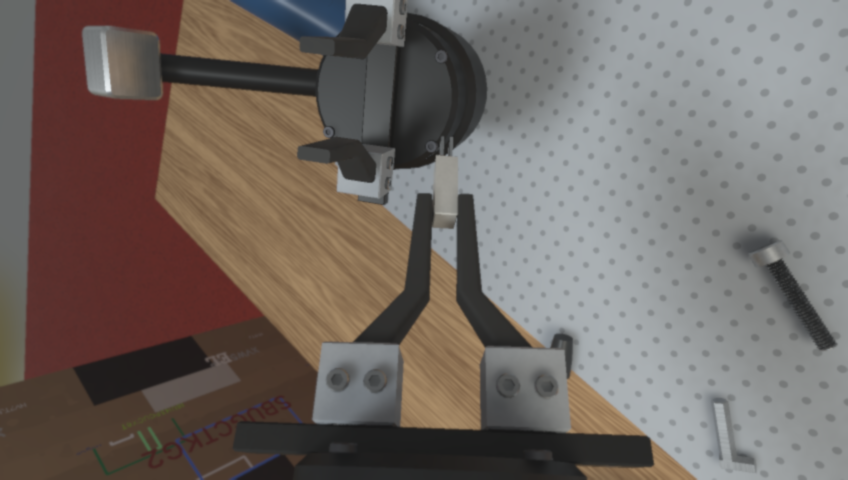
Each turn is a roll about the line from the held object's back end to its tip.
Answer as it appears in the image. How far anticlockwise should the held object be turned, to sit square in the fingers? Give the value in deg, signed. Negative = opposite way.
5
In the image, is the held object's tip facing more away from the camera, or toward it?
Away
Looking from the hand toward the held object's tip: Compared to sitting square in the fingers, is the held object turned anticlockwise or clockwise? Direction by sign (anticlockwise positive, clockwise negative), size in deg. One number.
-5
